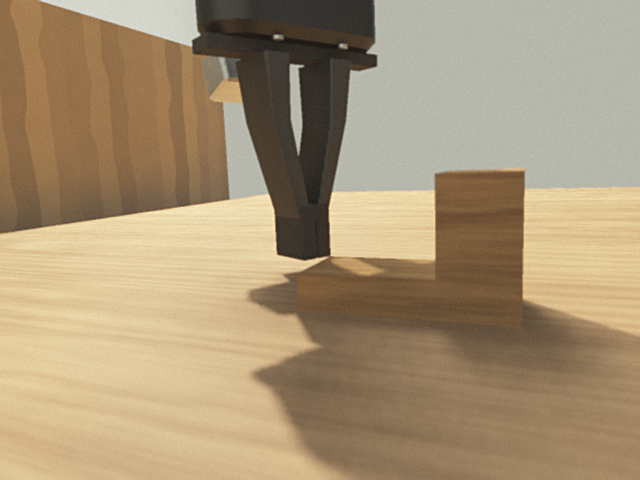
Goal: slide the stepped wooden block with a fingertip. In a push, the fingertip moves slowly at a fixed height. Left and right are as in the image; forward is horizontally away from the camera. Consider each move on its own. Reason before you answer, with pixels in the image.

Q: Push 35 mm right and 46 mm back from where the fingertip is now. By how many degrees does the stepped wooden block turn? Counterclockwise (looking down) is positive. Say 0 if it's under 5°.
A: Center of mass: [442, 257]
Path: [303, 255] to [392, 273]
Looking along the push, its line passes 1 mm left of the center of mass.
The fingertip meets that side 60° from head-on, so it slides along it, and the force ends up right of the center of mass.
That turns it counterclockwise.
Answer: 25

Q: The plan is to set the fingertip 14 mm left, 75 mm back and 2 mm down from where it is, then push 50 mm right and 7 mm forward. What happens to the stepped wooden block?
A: Center of mass: [442, 257]
Path: [253, 306] to [403, 294]
The line of the push goes through the center of mass.
The fingertip meets that side 60° from head-on, so it slides along it, and the force ends up left of the center of mass.
That turns it clockwise.
Answer: It slides, and turns clockwise by about 30° (seen from above).

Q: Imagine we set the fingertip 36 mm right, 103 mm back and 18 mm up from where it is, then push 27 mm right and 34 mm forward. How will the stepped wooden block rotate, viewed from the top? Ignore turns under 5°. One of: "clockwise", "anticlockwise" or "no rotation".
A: Center of mass: [442, 257]
Path: [424, 252] to [484, 231]
Looking along the push, its line passes 12 mm right of the center of mass.
Pushing on the right turns it counterclockwise.
Answer: anticlockwise

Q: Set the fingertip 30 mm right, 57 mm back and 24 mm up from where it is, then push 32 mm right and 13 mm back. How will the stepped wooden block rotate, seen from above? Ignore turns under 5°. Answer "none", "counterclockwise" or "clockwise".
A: Center of mass: [442, 257]
Path: [379, 215] to [481, 215]
The line of the push goes through the center of mass.
That leaves almost no lever to turn it.
Answer: none
